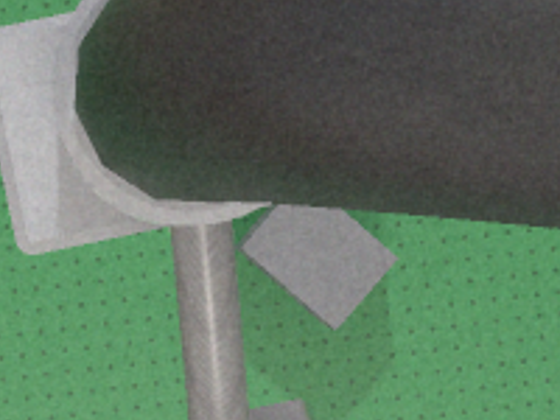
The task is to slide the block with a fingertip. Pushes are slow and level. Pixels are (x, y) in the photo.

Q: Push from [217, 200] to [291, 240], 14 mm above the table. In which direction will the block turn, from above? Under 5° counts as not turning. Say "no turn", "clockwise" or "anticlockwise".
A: no turn
